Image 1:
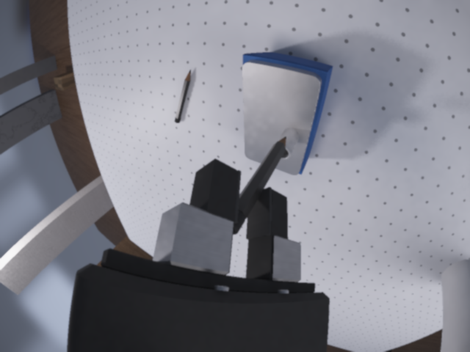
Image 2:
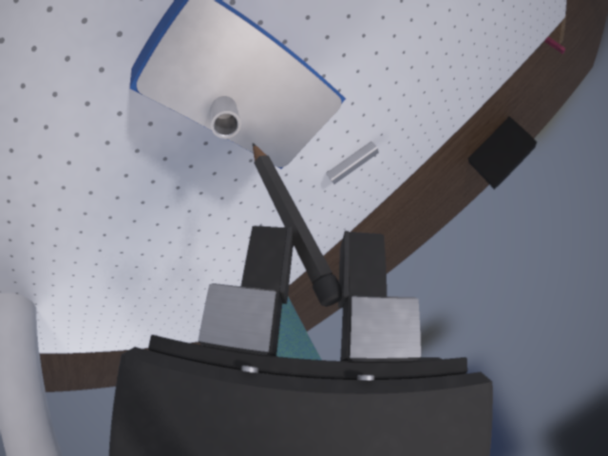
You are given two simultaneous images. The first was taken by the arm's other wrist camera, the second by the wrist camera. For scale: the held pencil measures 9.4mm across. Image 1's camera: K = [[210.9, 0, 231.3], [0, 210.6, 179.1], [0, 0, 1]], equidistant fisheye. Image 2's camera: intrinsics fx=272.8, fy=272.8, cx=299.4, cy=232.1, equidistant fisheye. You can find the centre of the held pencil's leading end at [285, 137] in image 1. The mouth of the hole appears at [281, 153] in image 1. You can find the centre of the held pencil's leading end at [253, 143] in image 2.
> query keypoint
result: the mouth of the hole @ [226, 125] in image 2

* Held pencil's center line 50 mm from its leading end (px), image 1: [262, 174]
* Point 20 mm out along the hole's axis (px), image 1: [272, 169]
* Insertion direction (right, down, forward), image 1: [0.48, -0.71, 0.51]
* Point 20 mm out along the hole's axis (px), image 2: [228, 142]
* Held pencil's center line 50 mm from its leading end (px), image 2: [288, 212]
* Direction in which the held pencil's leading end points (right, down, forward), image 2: [-0.40, -0.77, 0.49]
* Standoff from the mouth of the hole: 0.2 mm
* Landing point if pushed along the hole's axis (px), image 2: [252, 143]
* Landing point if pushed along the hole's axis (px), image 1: [285, 136]

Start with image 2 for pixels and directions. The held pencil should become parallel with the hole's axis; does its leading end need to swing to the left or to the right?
Right

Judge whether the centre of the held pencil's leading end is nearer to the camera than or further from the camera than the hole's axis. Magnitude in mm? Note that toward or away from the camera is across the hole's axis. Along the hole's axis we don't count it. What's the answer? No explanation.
Further, 14.4 mm

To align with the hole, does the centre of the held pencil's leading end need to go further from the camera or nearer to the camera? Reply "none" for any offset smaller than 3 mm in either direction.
Nearer

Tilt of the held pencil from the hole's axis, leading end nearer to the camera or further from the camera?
Nearer

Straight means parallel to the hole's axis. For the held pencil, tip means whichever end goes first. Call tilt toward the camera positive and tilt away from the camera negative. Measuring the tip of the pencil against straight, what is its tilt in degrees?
+10°

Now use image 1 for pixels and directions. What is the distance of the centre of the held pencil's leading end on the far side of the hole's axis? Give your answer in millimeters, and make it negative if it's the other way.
-18.0

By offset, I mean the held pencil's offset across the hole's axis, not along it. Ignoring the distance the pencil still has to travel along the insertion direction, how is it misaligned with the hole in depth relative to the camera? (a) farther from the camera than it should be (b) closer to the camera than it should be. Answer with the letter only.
b
